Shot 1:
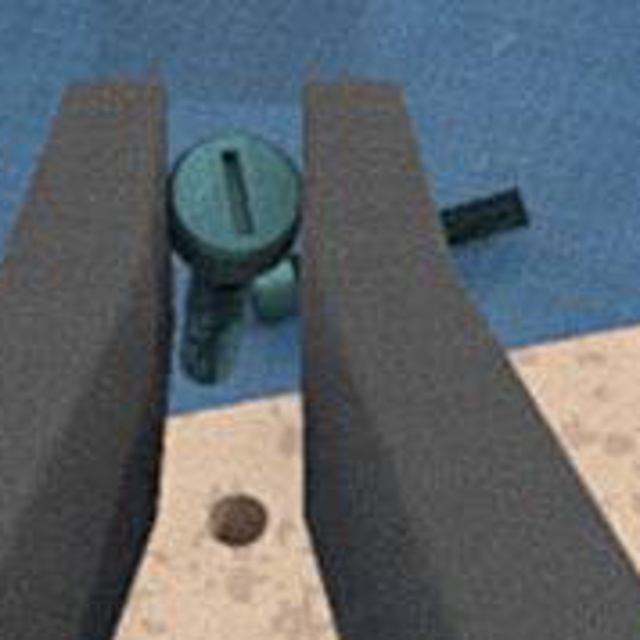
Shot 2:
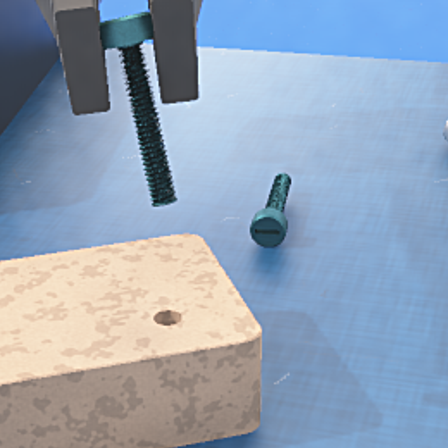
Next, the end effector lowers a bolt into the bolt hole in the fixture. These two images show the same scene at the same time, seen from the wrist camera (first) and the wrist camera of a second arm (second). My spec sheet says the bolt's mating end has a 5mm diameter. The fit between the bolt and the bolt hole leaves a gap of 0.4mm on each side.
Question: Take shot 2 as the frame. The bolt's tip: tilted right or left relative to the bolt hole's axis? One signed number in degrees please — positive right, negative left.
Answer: +10
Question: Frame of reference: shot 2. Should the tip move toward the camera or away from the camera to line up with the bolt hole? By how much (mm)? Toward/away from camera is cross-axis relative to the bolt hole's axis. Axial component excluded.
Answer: 1 mm away
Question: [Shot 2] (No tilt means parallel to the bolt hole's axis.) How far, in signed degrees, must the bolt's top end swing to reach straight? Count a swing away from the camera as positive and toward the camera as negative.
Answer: -15°
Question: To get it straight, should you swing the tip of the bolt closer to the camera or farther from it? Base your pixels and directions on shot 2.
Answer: farther
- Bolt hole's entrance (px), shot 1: (237, 520)
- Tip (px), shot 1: (207, 360)
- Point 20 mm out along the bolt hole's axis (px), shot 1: (216, 397)
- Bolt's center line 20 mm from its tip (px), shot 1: (223, 266)
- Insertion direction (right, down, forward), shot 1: [0.07, 0.62, 0.78]
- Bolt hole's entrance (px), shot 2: (167, 317)
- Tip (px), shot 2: (164, 203)
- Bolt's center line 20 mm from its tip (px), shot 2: (140, 92)
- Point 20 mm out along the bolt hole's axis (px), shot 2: (163, 225)
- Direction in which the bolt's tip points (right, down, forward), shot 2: [0.21, 0.91, 0.35]
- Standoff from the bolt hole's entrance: 25 mm
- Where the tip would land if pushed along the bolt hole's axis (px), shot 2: (169, 319)
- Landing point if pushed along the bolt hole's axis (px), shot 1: (234, 515)
